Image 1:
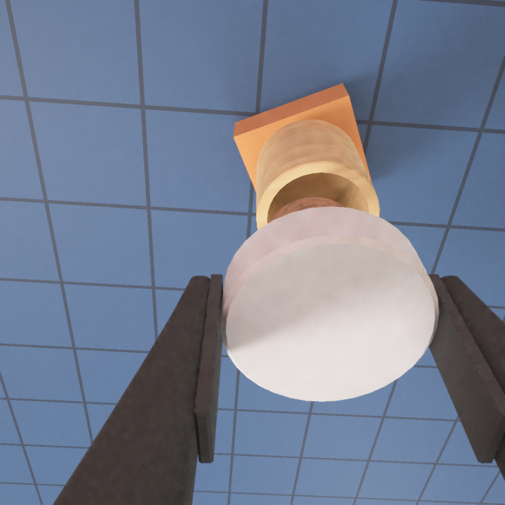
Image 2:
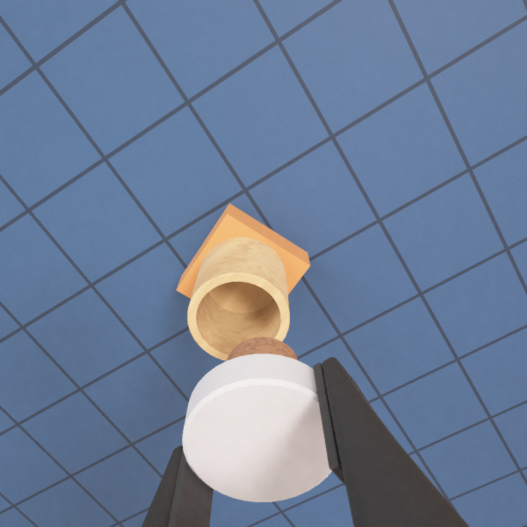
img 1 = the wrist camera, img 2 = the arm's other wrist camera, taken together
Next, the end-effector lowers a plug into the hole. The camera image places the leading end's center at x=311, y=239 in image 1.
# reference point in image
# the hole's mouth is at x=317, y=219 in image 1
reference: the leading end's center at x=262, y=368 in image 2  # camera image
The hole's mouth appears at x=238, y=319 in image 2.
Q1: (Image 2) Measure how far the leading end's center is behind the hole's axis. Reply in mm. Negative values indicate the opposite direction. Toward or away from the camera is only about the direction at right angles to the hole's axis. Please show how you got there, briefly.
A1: Image 2: leading end at x=262, y=368, hole at x=238, y=319
Image 1: leading end at x=311, y=239, hole at x=317, y=219
Let g be the gap along the axis, d the offset away from image 2's camera, and s the offset to the right in image 2
s ≈ 8.4 mm
In image 2 it looks 13.8 mm out along the axis: 0.49 g + 0.87 d - 0.04 s = 13.8
In image 1 it looks 4.3 mm out along the axis: 0.51 g - 0.51 d - 0.69 s = 4.3
Solving: g = 23.1 mm, d = 3.3 mm
Answer: +3.3

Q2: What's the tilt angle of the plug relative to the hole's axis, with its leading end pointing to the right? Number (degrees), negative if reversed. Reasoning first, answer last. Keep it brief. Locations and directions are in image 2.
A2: Leading end at x=262, y=368
30 mm back along its center line: x=262, y=440
If it were straight, that would be at x=261, y=438
The difference has a component of 1.1 px to the right
At about 4.04 px/mm, that's 1.1 / 4.04 = 0.3 mm
Its tail end leans asin(0.3 / 30) = 1° that way, so its leading end points to the left
Answer: -1
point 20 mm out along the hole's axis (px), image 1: x=326, y=259
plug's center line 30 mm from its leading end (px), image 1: x=327, y=323
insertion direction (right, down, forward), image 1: [0.01, -0.56, 0.83]
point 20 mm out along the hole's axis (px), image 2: x=235, y=352
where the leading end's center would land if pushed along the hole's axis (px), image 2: x=262, y=329
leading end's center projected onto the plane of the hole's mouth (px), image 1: x=303, y=194

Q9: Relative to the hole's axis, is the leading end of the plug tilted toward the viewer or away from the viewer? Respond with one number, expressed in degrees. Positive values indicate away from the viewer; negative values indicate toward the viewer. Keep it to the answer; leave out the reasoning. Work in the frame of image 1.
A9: +1

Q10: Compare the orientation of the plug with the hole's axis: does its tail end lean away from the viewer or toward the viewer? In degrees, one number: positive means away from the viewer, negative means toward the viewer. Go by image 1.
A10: -1
